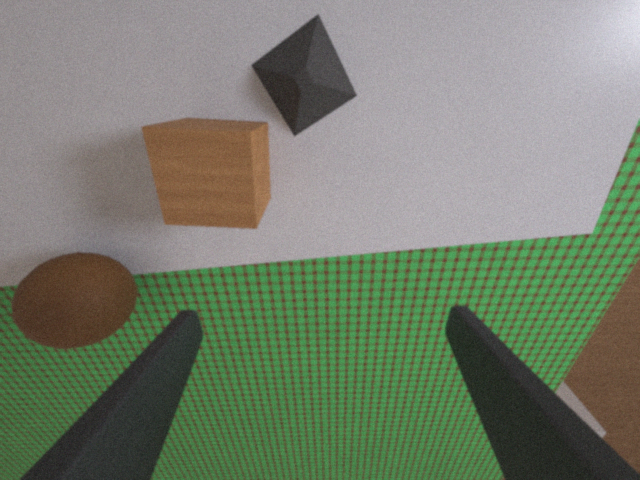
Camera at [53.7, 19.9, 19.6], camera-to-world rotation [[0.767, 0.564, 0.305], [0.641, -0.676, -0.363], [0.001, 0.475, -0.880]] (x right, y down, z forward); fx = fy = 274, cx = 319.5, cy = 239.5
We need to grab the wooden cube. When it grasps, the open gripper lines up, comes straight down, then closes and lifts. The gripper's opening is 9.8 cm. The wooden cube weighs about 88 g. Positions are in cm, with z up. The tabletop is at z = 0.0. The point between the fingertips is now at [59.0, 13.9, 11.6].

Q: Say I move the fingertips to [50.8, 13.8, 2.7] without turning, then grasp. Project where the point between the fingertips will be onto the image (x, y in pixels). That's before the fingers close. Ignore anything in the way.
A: [214, 145]

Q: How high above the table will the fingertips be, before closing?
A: 2.7 cm

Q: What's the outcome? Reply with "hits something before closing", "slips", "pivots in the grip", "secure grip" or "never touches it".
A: secure grip
